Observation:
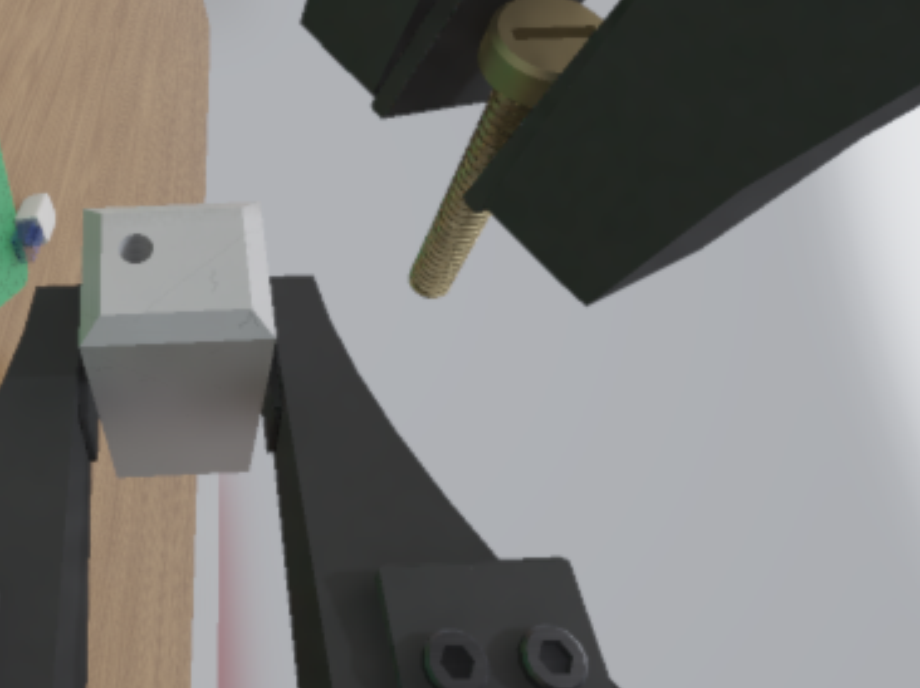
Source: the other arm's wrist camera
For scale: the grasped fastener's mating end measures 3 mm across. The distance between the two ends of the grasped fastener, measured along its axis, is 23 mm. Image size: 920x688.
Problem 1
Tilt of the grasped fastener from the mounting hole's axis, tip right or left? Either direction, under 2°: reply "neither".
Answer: neither
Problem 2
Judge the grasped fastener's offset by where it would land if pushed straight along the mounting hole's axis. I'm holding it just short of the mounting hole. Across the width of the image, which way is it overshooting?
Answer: To the right.
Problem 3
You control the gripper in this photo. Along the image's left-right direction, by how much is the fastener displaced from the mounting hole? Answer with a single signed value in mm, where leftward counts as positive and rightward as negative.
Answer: -25 mm
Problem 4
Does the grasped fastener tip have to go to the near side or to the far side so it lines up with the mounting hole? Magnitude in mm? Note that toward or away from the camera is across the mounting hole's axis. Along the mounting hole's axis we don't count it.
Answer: 15 mm to the far side
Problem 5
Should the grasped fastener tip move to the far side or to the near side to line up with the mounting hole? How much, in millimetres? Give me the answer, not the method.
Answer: 15 mm to the far side
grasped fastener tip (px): [428, 281]
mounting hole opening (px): [135, 248]
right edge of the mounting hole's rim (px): [153, 250]
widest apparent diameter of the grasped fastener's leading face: 43 px
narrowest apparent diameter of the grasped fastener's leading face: 34 px
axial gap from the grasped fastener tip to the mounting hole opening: 26 mm
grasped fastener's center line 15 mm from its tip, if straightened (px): [496, 145]
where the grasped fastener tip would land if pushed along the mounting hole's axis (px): [362, 412]
